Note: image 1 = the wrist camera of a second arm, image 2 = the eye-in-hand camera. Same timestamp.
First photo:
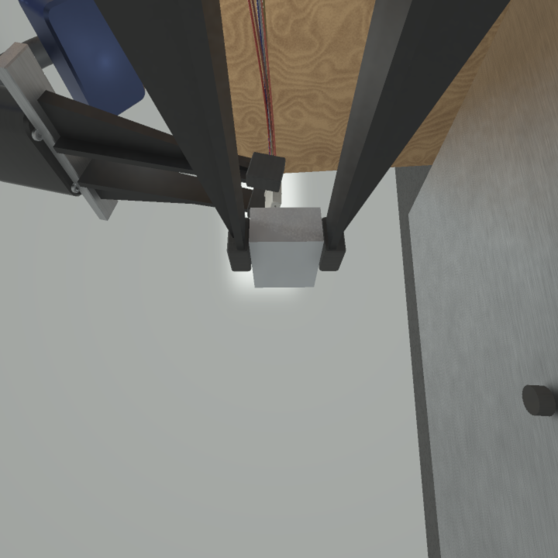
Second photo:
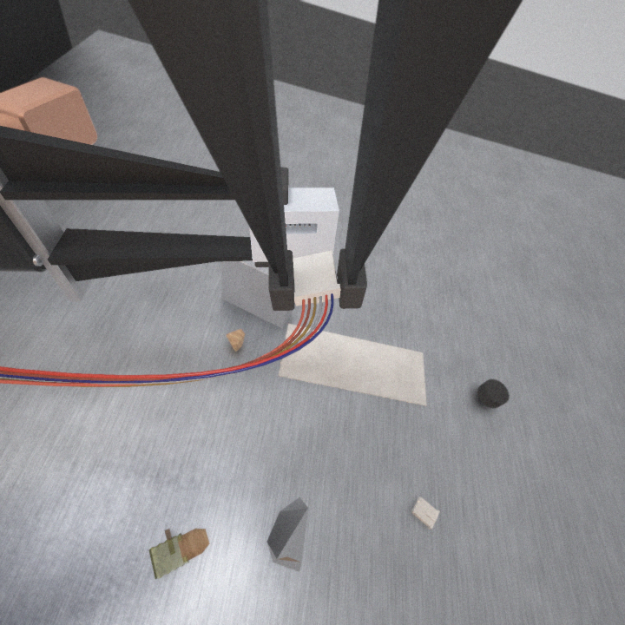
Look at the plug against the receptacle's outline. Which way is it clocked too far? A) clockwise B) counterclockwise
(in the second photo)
B

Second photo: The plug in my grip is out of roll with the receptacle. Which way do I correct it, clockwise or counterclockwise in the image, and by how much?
Clockwise, by 15°.

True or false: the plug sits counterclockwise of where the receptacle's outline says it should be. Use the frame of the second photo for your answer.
True.

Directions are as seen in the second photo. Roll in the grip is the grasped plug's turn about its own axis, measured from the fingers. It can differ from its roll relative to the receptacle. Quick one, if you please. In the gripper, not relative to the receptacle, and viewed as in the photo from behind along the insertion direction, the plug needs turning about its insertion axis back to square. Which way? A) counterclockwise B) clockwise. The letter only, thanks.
B

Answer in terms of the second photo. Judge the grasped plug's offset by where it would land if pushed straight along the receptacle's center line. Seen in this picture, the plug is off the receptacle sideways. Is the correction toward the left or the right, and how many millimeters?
Toward the left, 5 mm
